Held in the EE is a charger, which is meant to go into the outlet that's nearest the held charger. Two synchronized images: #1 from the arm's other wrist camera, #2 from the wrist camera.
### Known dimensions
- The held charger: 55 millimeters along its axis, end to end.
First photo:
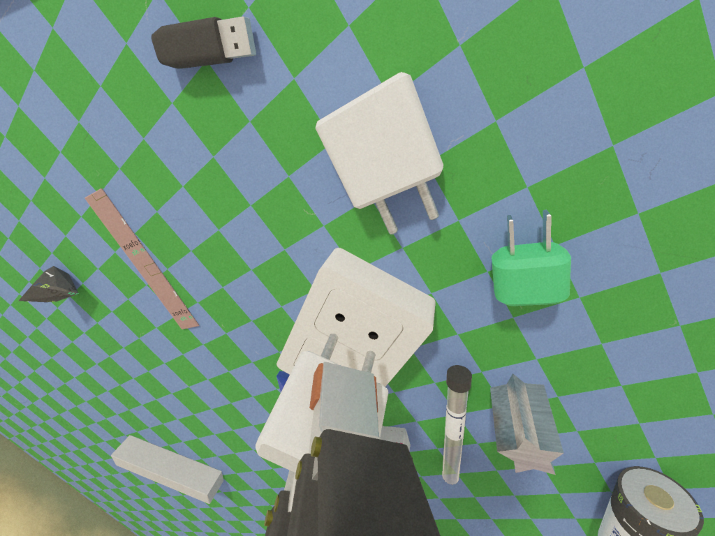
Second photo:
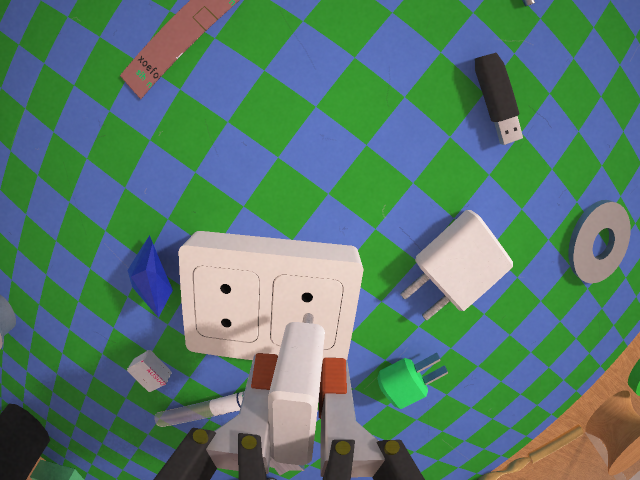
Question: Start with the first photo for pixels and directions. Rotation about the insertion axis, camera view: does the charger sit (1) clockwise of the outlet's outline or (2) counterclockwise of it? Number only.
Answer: 2
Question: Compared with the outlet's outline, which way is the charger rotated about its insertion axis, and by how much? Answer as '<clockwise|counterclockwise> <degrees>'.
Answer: counterclockwise 2
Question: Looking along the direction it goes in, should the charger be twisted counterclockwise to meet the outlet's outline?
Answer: No.
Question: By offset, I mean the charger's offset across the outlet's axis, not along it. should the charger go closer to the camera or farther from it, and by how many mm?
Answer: farther from the camera, 1 mm
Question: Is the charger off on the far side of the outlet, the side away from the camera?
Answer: No
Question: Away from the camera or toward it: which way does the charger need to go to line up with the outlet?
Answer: away
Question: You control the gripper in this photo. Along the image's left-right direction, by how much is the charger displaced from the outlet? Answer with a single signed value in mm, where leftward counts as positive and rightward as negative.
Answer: -2 mm
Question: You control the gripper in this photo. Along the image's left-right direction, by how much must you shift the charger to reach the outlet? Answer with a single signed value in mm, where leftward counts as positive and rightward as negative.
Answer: +2 mm
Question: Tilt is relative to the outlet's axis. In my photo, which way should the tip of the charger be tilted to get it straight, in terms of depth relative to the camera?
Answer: Away from the camera
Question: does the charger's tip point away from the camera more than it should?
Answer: no
